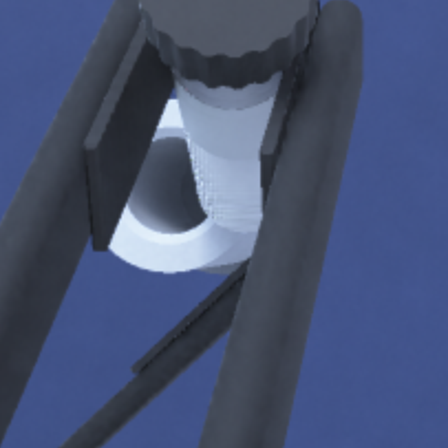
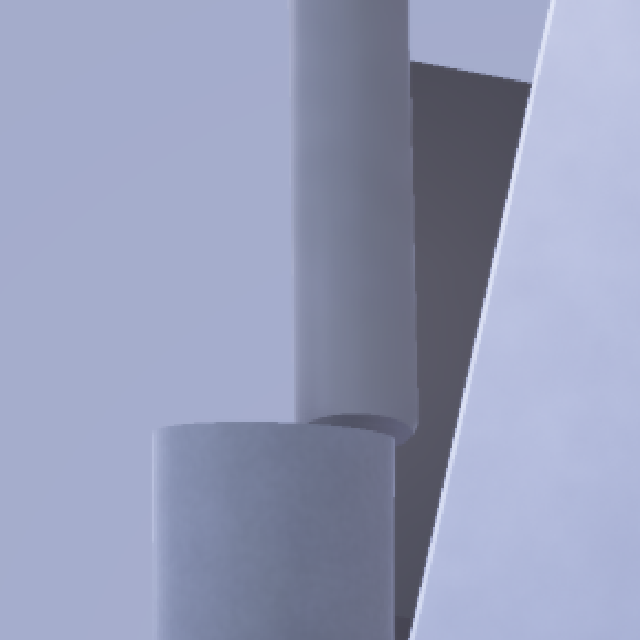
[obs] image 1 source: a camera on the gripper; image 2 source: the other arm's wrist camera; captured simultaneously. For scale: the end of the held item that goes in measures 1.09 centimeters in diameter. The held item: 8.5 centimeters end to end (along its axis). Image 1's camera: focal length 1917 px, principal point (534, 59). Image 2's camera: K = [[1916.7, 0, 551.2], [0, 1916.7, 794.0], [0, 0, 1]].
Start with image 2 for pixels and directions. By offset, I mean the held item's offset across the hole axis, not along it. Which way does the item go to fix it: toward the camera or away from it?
Toward the camera, 6 mm.
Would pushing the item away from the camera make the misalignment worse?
Yes
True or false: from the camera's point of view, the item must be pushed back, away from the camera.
False
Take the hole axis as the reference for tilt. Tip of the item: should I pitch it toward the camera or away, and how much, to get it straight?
Away, 12.6°
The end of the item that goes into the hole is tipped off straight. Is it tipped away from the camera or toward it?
toward
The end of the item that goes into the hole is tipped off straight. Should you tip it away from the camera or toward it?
away
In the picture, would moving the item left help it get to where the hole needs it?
Yes
